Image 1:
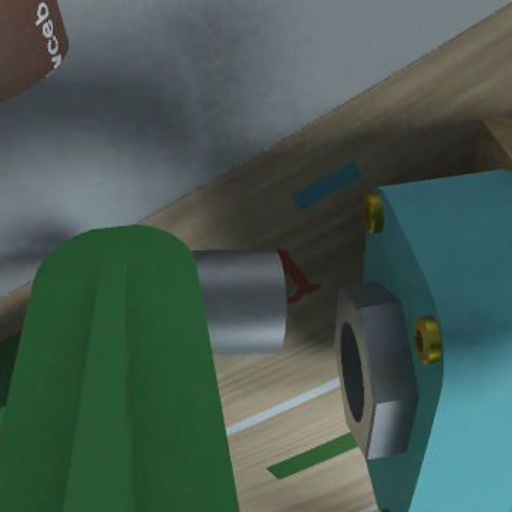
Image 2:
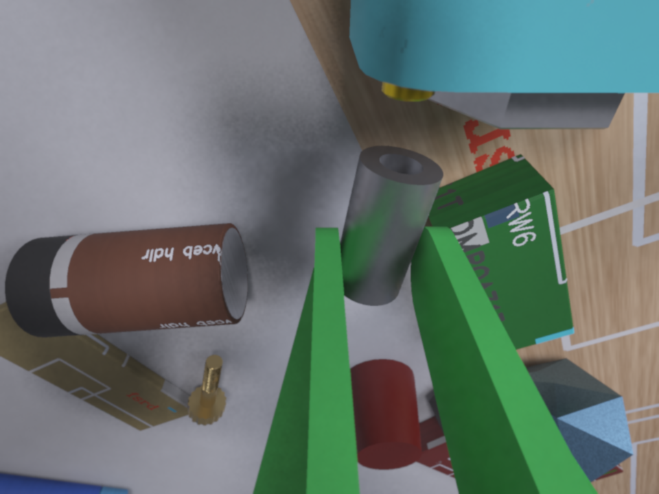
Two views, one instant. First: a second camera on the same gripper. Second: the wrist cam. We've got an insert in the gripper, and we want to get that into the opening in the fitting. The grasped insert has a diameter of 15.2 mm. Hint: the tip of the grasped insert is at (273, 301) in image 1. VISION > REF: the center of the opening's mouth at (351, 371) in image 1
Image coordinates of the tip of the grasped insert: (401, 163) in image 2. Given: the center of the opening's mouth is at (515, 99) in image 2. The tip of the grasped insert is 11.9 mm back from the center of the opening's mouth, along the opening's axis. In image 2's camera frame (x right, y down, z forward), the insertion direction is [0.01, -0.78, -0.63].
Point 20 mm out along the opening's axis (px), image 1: (225, 389)
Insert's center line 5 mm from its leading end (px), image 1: (239, 302)
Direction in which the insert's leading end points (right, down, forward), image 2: [0.16, -0.78, -0.60]
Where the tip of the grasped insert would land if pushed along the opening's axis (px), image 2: (411, 94)
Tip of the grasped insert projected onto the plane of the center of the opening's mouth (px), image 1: (354, 289)
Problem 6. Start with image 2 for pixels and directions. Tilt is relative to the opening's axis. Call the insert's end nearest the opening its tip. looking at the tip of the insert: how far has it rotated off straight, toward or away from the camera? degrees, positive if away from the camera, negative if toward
+4°
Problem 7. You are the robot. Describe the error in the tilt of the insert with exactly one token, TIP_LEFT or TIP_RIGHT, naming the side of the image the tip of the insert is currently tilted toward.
TIP_RIGHT
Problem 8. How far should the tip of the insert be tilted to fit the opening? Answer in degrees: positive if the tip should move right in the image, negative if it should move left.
-8°
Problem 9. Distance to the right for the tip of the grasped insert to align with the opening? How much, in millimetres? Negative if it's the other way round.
15.6
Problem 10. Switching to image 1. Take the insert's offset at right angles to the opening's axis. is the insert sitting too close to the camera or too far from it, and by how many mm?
too close to the camera, 10.2 mm
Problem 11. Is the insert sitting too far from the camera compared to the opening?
No
